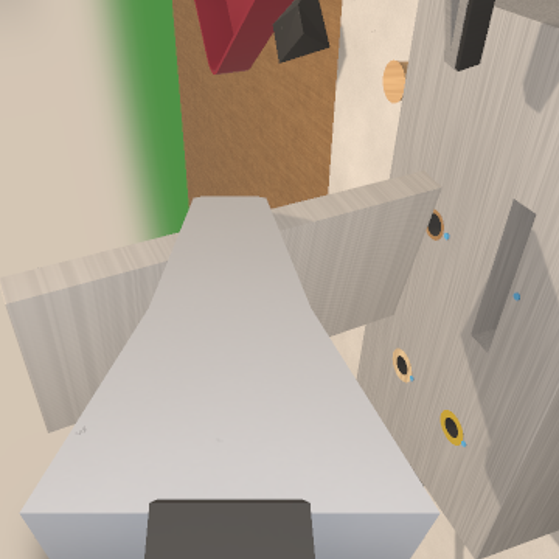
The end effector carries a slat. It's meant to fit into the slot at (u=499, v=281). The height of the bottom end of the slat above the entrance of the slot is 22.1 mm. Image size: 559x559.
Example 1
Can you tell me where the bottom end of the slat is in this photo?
(407, 249)
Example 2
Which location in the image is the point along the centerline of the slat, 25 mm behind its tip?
(324, 274)
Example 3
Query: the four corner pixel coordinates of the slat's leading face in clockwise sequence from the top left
(424, 170), (443, 187), (394, 314), (380, 297)
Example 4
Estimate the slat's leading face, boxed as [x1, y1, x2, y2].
[380, 170, 443, 314]
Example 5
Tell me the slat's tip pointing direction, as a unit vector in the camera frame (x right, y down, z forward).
[0.91, -0.27, 0.32]
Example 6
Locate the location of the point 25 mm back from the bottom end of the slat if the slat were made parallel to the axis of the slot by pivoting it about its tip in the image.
(319, 268)
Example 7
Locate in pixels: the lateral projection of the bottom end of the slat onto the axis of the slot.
(426, 299)
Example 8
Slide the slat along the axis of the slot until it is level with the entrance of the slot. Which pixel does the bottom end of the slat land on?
(480, 233)
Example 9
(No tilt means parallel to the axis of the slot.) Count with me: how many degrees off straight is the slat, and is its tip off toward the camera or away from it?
5 degrees, away from the camera.
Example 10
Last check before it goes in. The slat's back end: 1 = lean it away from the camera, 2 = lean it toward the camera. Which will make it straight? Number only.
1
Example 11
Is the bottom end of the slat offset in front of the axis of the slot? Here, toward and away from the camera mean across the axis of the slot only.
no
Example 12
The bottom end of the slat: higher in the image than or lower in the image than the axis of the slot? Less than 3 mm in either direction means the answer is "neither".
higher
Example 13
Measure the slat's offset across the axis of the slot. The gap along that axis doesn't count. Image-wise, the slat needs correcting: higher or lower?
Lower
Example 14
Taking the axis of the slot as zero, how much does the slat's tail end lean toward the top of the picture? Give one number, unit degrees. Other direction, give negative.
-4
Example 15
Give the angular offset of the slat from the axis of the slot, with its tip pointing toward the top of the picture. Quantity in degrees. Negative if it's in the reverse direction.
4
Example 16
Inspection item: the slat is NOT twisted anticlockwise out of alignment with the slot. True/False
True
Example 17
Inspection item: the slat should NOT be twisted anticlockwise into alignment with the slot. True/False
False
